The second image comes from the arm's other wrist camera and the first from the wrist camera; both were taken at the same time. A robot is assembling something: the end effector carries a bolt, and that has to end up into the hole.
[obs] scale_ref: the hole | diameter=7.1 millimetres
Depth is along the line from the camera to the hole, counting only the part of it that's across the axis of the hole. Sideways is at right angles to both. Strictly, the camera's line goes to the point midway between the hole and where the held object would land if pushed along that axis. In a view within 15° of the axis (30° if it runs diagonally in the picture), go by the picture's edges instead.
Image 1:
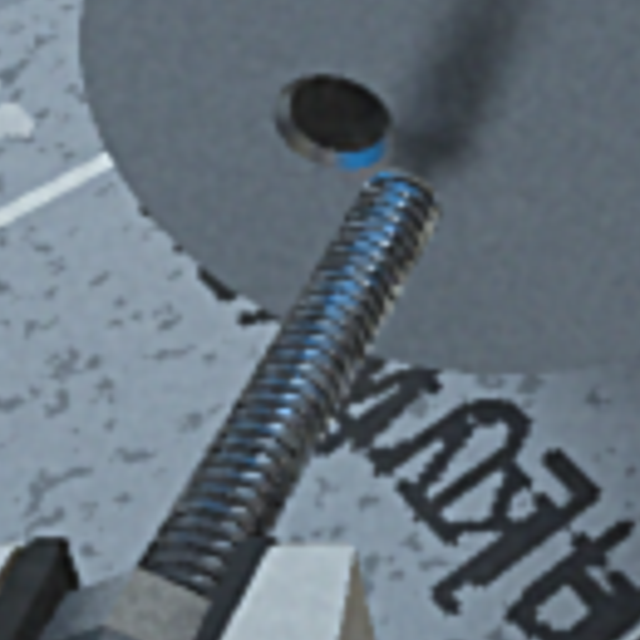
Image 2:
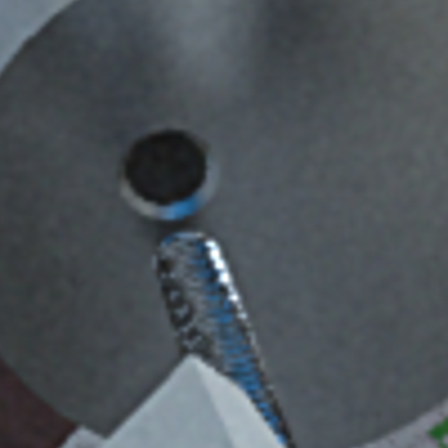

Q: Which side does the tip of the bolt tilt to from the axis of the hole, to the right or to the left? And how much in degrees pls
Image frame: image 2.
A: 1° right
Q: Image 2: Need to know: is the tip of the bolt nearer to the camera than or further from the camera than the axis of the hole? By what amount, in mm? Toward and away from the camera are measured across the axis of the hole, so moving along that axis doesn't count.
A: 6.8 mm further
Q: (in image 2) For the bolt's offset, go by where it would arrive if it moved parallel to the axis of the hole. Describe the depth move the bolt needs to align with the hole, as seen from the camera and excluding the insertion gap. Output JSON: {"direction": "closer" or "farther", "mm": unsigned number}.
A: {"direction": "closer", "mm": 6.8}
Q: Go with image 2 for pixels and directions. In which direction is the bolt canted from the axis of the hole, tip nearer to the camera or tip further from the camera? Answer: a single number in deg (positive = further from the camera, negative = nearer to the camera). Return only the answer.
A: 3
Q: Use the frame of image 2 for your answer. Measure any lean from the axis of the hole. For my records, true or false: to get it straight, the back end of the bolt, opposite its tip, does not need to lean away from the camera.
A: False
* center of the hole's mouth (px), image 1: (334, 122)
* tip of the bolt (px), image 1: (404, 200)
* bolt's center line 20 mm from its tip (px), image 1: (267, 439)
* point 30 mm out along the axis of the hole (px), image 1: (127, 492)
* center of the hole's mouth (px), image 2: (168, 174)
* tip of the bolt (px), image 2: (188, 260)
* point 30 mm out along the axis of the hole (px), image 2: (255, 391)
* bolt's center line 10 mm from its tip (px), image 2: (210, 325)
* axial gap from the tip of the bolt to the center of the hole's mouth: 2.6 mm
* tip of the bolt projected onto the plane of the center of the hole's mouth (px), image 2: (181, 243)
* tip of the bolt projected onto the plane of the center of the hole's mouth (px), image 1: (417, 173)
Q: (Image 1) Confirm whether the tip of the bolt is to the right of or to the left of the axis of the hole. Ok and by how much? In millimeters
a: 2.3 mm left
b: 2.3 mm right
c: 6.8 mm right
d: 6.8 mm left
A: c
